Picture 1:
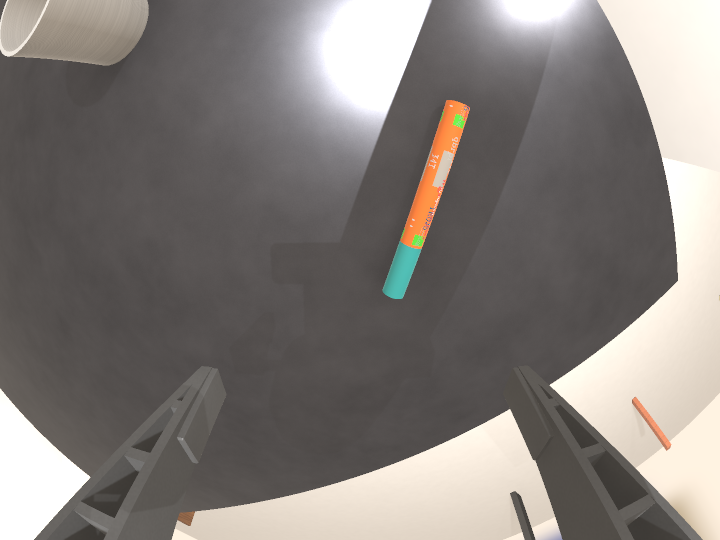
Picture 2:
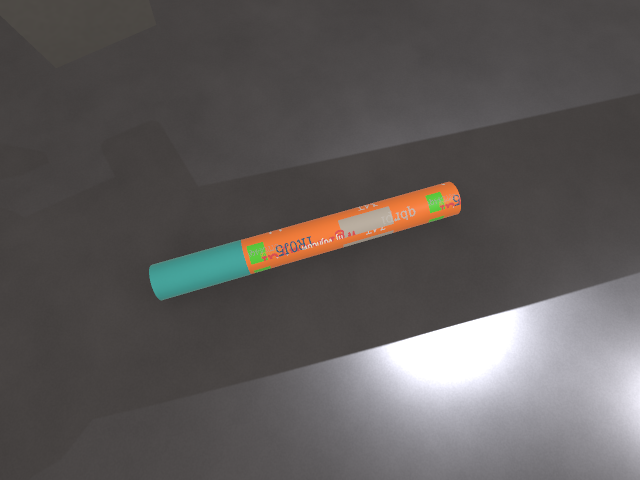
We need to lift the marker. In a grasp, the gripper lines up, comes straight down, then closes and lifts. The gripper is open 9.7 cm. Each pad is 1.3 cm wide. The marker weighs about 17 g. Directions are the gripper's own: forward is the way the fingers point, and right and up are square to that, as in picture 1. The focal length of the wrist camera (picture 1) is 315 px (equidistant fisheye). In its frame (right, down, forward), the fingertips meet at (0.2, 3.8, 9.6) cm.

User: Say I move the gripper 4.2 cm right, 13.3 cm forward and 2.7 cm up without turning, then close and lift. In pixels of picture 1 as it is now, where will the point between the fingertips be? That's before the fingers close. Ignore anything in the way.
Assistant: (424, 209)

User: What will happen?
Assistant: It's held firmly, and lifts cleanly.
